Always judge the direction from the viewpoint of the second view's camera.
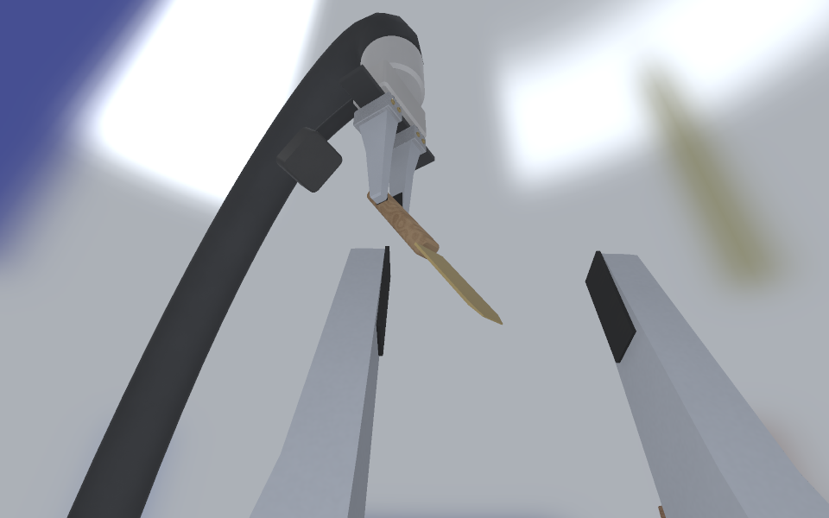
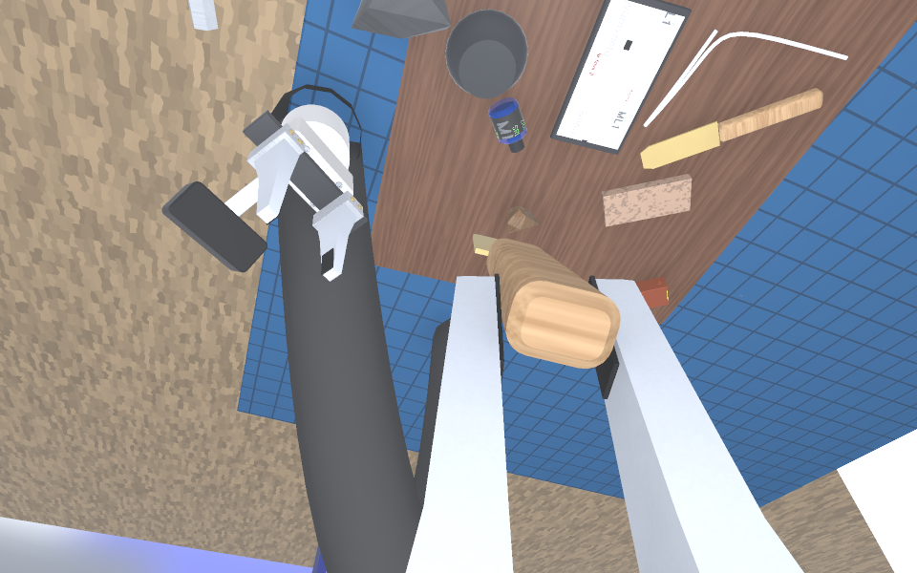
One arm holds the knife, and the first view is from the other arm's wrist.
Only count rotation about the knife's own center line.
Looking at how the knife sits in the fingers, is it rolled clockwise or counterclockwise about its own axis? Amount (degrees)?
Clockwise, 12.4°
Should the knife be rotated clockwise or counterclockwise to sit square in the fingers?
Counterclockwise
